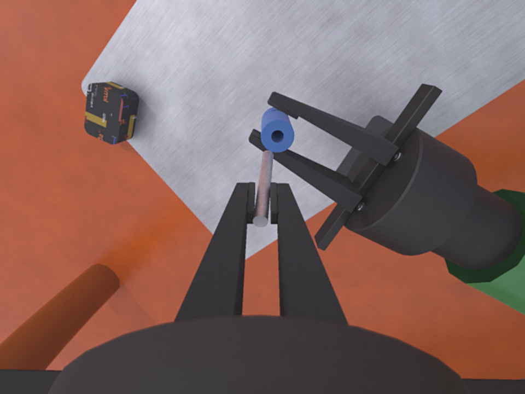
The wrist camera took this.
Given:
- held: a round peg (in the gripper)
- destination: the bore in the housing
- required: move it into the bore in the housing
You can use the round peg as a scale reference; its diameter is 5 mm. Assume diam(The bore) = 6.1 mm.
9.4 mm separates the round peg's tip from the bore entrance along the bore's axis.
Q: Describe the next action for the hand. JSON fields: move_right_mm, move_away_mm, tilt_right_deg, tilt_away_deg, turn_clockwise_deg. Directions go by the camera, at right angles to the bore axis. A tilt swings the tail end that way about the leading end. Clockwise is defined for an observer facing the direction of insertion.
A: {"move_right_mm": 5.2, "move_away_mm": -5.8, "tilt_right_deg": 4, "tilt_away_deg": -10, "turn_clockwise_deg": 0}
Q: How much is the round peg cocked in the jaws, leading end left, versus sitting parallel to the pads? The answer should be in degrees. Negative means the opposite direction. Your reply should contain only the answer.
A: -3
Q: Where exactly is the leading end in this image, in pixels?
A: (267, 155)
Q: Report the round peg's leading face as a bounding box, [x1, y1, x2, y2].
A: [262, 150, 273, 160]
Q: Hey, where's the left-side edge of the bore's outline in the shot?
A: (271, 137)
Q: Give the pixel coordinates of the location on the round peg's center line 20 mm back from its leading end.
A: (265, 178)
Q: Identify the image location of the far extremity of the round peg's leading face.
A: (268, 160)
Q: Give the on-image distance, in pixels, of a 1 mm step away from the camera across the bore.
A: 2.1
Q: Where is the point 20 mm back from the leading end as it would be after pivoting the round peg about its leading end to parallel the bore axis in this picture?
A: (268, 170)
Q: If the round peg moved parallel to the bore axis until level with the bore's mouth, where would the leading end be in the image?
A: (267, 149)
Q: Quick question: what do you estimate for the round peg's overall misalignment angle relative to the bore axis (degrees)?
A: 11
